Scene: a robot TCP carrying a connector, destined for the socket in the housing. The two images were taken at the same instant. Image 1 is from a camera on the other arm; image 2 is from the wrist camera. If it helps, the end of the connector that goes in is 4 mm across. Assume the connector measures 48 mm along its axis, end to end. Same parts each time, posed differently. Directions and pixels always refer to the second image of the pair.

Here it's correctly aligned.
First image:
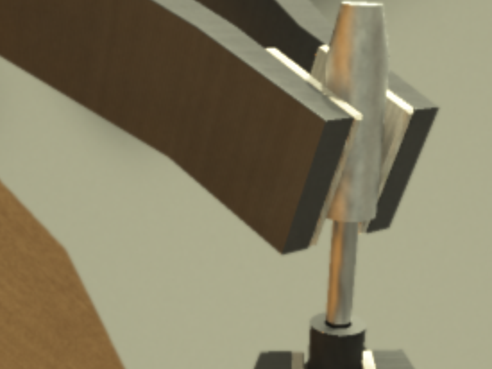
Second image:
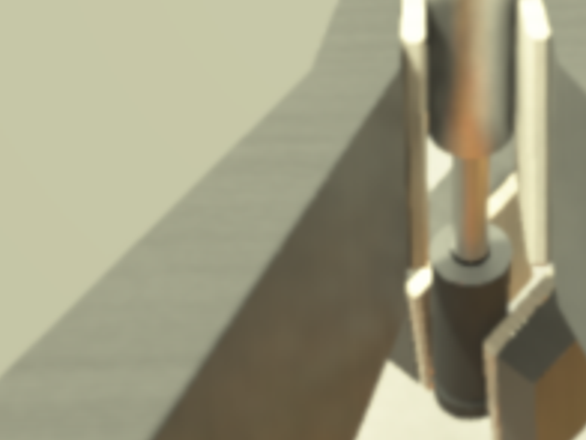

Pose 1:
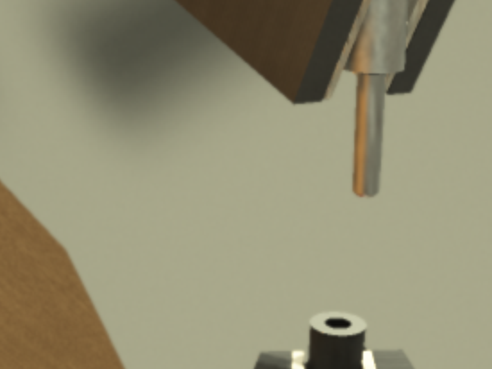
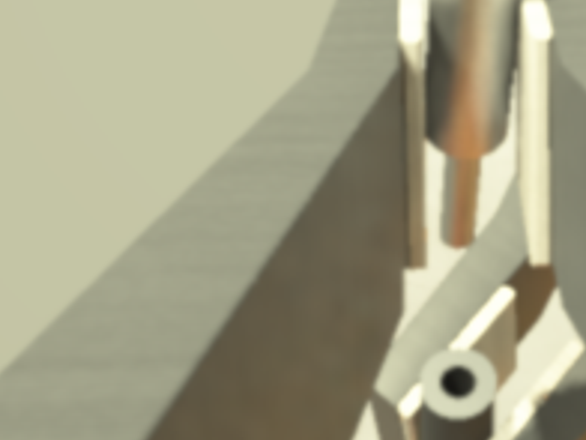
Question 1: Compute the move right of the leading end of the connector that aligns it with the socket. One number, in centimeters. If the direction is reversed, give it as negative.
0.01
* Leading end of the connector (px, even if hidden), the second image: (456, 237)
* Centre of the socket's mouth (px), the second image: (458, 382)
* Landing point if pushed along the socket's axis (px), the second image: (457, 354)
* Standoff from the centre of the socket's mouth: 2.19 cm

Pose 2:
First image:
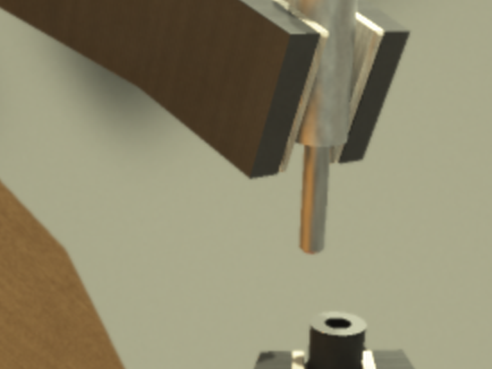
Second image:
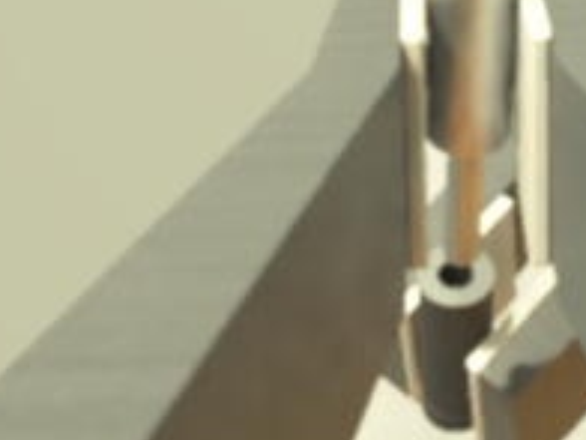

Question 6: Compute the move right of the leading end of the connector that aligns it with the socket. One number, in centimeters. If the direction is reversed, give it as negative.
-0.07
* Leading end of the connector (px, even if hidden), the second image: (461, 255)
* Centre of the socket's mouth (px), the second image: (455, 274)
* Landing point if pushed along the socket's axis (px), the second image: (461, 320)
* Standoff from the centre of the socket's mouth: 1.04 cm

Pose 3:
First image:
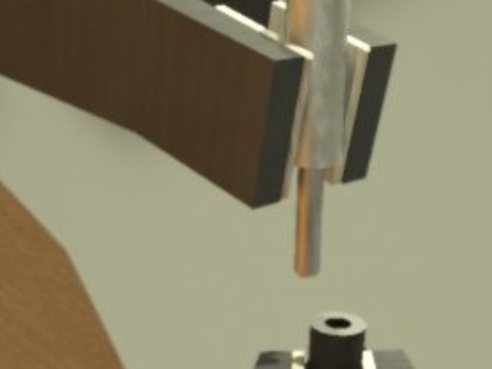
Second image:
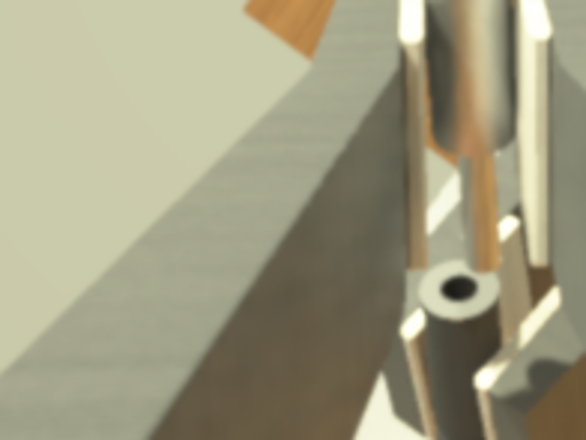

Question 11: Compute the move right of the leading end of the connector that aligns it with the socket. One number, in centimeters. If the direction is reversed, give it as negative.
-0.28
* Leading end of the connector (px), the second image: (483, 264)
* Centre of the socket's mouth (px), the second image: (459, 288)
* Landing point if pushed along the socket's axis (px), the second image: (487, 317)
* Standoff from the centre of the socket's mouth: 0.75 cm

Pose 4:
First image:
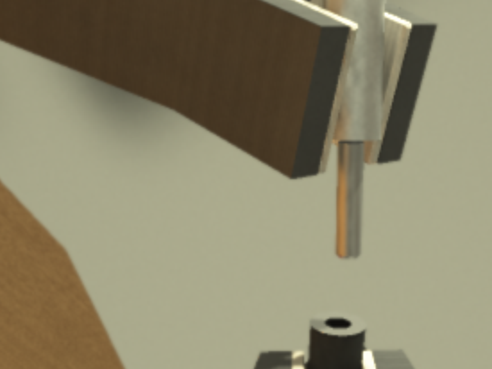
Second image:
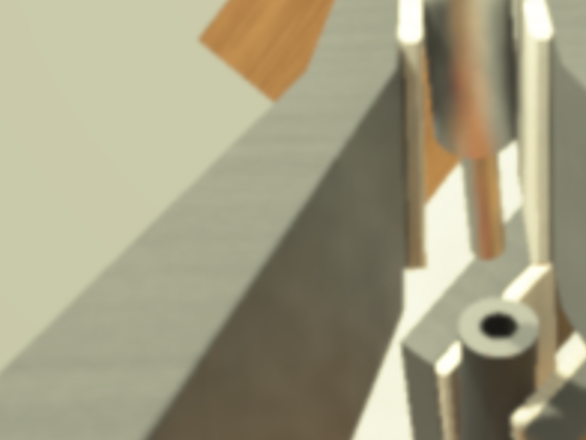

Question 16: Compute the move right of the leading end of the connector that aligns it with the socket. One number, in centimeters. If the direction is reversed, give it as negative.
0.12
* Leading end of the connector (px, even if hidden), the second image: (487, 249)
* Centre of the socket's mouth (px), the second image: (498, 326)
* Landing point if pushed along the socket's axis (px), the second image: (487, 326)
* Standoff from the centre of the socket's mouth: 1.09 cm
